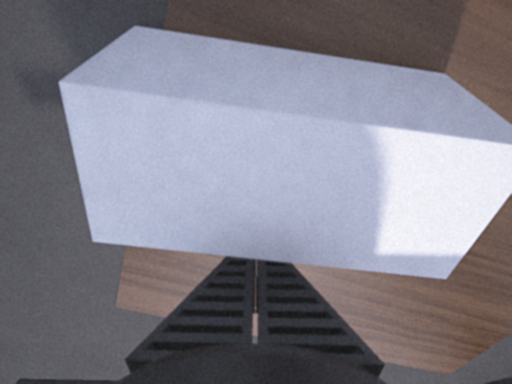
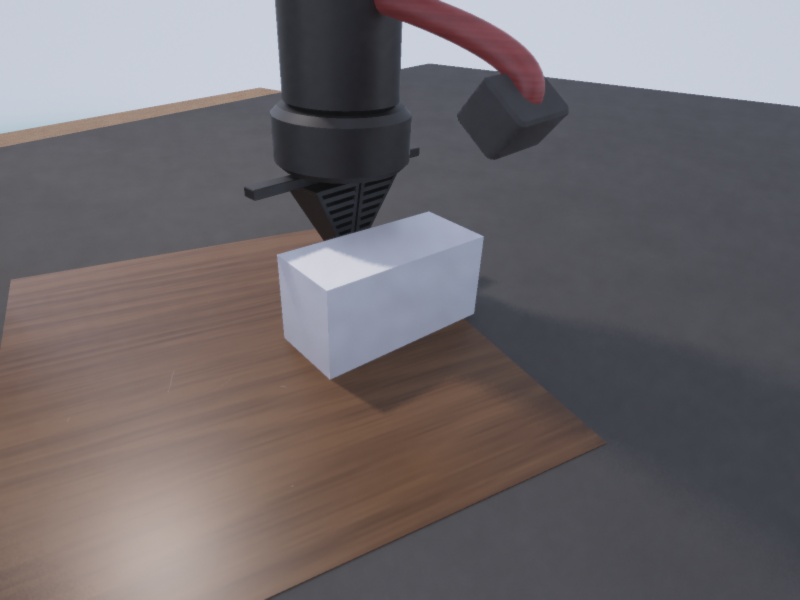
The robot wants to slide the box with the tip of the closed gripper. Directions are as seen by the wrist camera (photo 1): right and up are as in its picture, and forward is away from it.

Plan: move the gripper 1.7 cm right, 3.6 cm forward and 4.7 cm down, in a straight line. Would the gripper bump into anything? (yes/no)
no

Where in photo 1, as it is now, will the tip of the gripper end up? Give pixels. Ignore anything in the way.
(289, 330)
